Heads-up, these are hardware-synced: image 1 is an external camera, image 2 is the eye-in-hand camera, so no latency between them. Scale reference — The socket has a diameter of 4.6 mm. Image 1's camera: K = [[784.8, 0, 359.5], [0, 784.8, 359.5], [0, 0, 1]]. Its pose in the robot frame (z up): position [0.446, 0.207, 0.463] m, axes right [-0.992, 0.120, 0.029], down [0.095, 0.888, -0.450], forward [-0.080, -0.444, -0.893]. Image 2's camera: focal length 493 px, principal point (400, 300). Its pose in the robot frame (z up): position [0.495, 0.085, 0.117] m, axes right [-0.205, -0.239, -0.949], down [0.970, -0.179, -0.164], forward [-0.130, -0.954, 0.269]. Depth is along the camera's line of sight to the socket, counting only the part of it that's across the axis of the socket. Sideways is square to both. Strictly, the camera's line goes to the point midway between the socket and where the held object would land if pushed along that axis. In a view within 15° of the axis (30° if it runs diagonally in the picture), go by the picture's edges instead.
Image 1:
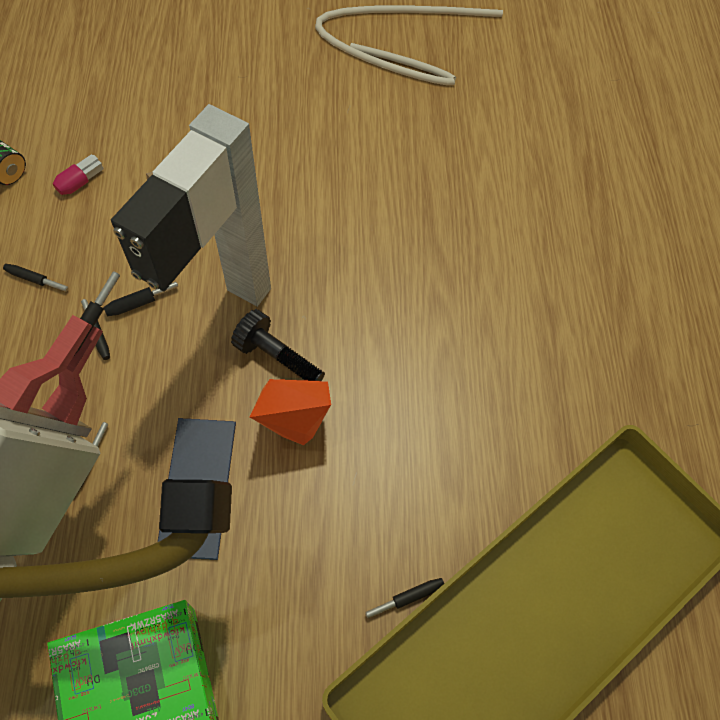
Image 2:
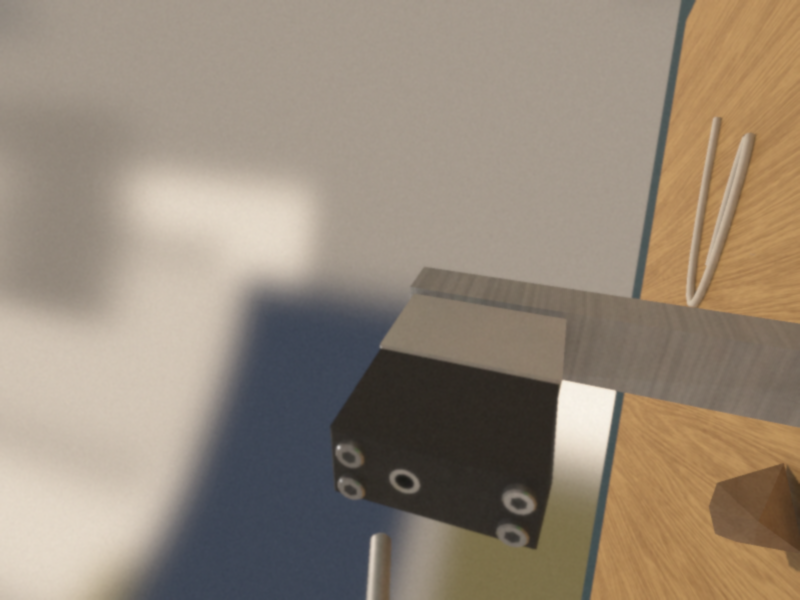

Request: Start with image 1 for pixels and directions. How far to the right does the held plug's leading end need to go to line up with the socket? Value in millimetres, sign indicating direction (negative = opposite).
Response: -0.2
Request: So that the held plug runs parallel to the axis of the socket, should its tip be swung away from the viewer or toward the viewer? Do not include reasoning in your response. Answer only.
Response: away
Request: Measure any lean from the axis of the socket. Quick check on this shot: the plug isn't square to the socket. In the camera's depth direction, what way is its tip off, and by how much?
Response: Toward the camera, 15°
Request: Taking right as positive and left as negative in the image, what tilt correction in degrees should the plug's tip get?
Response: 10°
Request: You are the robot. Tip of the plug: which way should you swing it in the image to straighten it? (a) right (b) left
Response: a
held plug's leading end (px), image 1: (117, 273)
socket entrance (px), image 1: (135, 251)
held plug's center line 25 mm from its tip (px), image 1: (89, 317)
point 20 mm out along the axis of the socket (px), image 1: (109, 280)
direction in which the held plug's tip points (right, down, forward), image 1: [0.49, -0.87, 0.11]
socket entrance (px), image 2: (404, 481)
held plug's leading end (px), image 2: (381, 537)
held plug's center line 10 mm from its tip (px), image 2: (378, 588)
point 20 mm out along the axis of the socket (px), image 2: (371, 563)
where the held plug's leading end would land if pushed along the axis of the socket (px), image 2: (404, 480)
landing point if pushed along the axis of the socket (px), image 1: (135, 251)
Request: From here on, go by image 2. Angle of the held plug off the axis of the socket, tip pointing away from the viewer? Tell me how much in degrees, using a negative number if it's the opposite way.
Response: +5
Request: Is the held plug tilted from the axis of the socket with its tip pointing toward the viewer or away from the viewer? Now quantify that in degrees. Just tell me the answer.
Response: away, 5 deg
